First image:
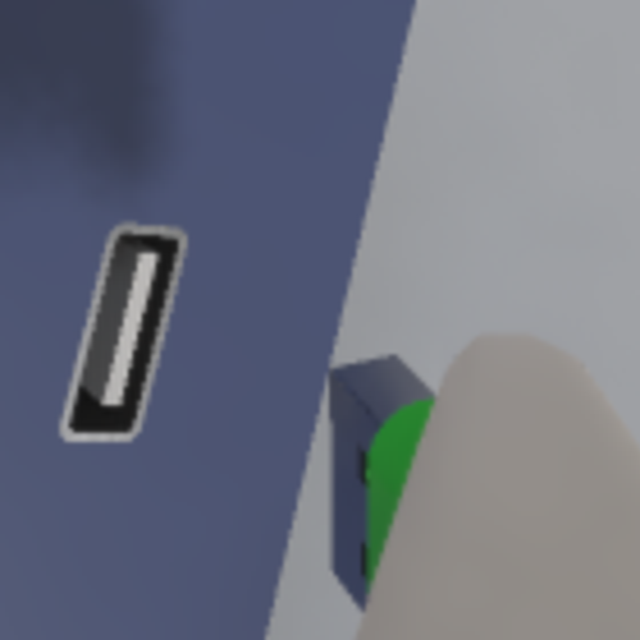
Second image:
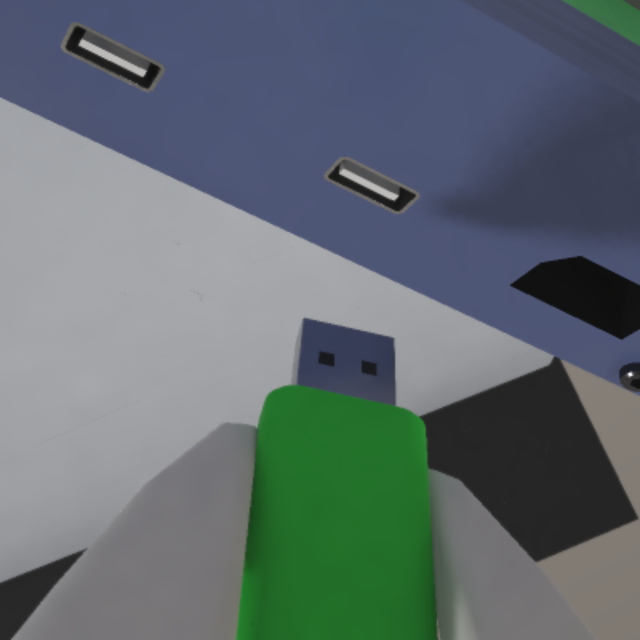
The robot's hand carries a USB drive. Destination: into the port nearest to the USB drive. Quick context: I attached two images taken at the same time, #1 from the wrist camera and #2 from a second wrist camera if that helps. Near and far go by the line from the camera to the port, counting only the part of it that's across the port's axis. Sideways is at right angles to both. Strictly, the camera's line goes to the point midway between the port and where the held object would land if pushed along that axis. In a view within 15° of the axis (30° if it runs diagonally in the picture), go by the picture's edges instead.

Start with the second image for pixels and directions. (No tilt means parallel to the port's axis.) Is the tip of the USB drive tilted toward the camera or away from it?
away
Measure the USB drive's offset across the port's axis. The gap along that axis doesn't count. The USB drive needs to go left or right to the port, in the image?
Right
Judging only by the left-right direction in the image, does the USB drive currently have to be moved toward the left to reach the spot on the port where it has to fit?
No
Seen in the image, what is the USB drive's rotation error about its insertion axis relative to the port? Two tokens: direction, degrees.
anticlockwise 17
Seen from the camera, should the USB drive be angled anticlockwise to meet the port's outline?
No
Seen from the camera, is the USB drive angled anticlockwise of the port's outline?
Yes
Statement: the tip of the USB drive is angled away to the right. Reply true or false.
false
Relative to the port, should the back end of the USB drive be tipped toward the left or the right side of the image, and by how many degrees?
Toward the left side, 3 degrees
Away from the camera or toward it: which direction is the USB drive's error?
Away from the camera.
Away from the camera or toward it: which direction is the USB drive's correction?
Toward the camera.
